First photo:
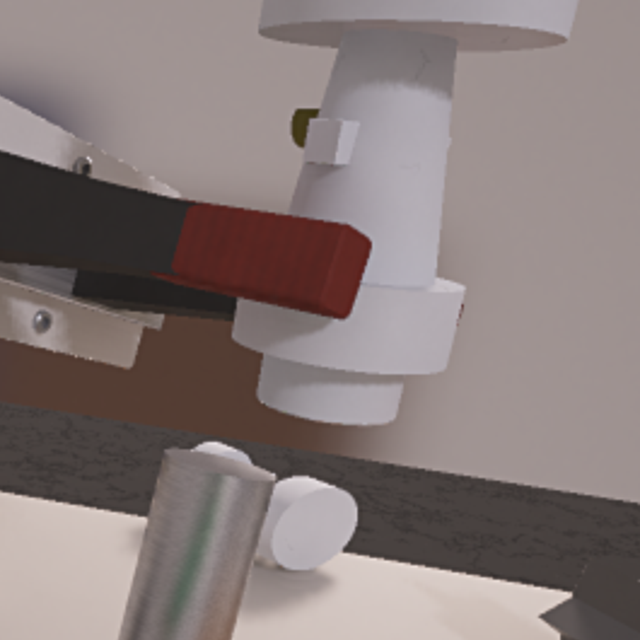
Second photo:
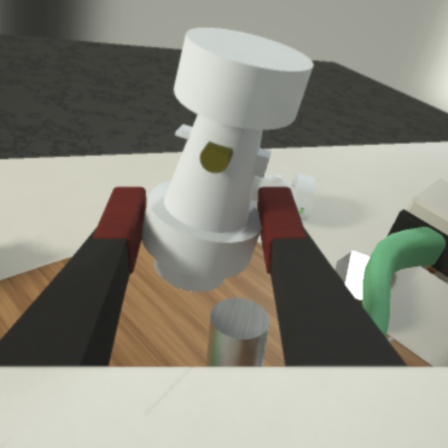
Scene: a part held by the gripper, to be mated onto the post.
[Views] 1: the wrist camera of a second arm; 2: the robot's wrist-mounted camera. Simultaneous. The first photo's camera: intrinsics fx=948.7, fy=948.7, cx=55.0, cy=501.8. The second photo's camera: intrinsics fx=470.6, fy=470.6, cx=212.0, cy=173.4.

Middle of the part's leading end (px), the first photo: (324, 406)
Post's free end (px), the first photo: (220, 464)
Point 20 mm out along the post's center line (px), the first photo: (254, 336)
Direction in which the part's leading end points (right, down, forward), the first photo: [-0.09, 0.93, 0.36]
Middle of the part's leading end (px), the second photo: (189, 267)
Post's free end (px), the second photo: (239, 317)
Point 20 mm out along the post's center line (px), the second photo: (246, 261)
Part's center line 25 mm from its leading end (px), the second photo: (209, 195)
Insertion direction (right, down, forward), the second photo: [-0.07, 0.91, 0.42]
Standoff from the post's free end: 11.6 mm
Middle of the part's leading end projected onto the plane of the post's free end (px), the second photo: (187, 298)
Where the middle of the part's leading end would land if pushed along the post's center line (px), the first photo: (305, 475)
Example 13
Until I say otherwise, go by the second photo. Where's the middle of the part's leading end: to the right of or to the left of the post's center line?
Left
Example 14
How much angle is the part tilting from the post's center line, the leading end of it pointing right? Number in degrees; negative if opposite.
-10
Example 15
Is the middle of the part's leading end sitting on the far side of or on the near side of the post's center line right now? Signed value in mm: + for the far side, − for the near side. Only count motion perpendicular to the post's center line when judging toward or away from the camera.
6.0
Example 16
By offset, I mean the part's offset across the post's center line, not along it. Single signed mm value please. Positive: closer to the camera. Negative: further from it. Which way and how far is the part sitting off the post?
-6.0
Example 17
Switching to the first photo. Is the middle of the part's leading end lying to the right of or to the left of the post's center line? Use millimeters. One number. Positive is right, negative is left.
13.2
